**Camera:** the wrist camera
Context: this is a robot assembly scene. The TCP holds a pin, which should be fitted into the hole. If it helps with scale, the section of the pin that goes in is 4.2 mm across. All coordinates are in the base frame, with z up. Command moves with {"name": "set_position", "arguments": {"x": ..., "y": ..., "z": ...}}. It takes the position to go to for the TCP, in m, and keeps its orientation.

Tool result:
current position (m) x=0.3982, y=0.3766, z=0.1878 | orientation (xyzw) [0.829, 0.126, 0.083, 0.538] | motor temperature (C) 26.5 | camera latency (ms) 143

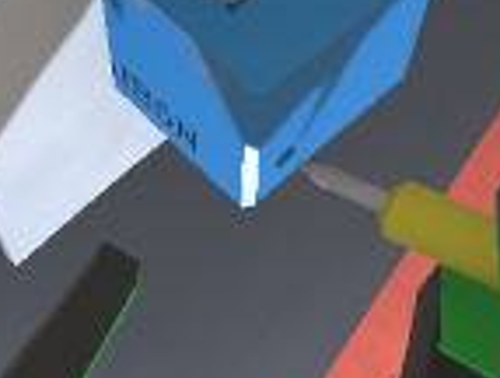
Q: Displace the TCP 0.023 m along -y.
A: {"name": "set_position", "arguments": {"x": 0.3982, "y": 0.3536, "z": 0.1878}}
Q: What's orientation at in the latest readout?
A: [0.829, 0.126, 0.083, 0.538]
